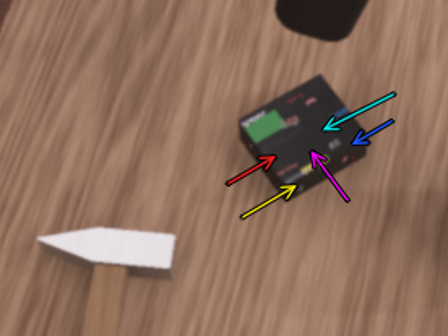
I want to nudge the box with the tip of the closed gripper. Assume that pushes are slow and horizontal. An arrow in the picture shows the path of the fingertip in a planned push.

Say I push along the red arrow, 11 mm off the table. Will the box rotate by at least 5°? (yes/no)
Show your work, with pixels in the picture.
The push goes from (228, 183) to (273, 157).
In the picture, it goes mostly right.
The center of mass is at (303, 137).
The push's line passes through the center of mass.
Pushing right, through the center of mass, slides it with almost no turn.
Answer: no
